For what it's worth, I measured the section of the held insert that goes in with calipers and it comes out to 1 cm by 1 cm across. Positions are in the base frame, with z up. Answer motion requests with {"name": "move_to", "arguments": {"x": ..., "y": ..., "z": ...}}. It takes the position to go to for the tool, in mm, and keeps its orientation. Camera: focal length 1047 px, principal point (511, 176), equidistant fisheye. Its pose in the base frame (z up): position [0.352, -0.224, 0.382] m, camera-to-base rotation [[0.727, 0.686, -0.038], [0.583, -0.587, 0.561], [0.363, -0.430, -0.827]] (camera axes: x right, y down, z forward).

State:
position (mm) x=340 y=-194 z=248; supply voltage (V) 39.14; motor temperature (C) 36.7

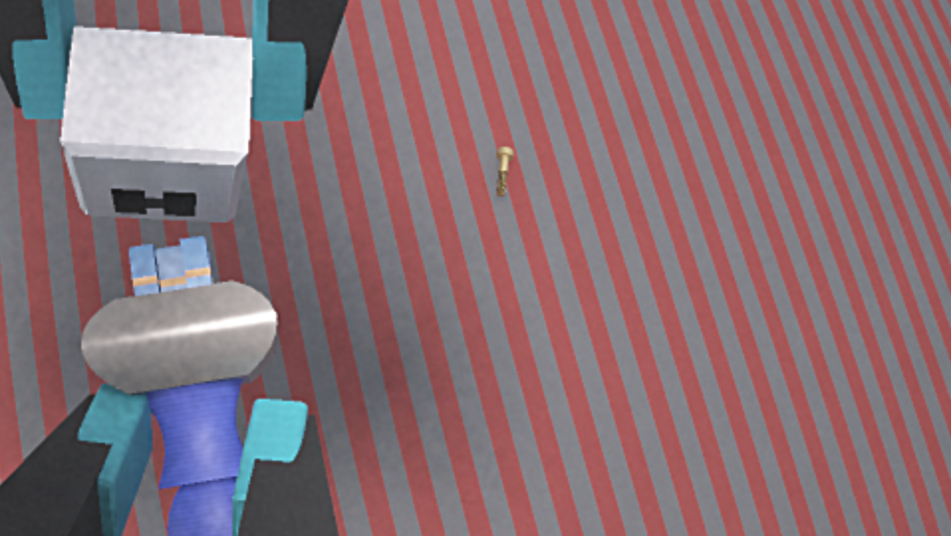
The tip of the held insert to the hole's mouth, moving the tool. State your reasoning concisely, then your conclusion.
Now at x=340 y=-194 z=248
Move by x=-6 y=3 z=0
x: 340 - 6 = 334
y: -194 + 3 = -191
z: 248 + 0 = 248
=> {"name": "move_to", "arguments": {"x": 334, "y": -191, "z": 248}}
